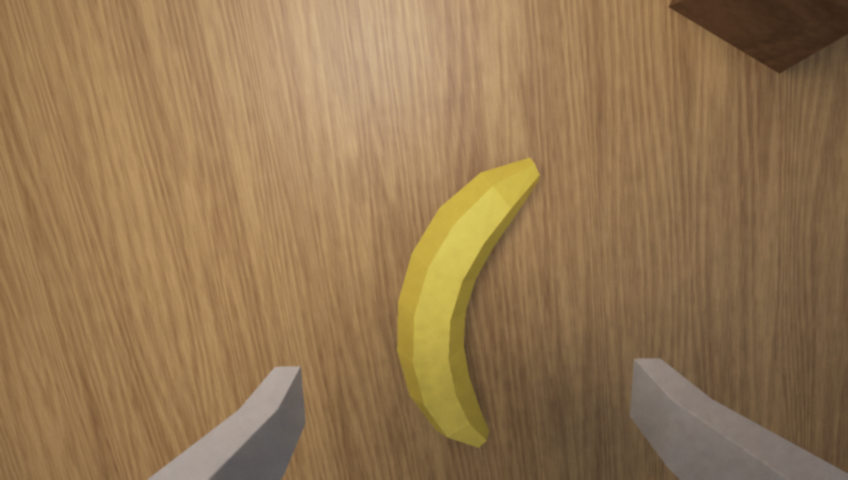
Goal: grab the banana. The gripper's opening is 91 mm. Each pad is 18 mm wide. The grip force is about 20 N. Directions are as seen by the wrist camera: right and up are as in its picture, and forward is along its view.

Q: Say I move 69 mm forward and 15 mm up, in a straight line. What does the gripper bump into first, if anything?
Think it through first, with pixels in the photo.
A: Path of the gripper's tip: (467, 391) to (452, 304)
Height above the table: 91 mm to 20 mm
Nothing is in the way.
Answer: Nothing
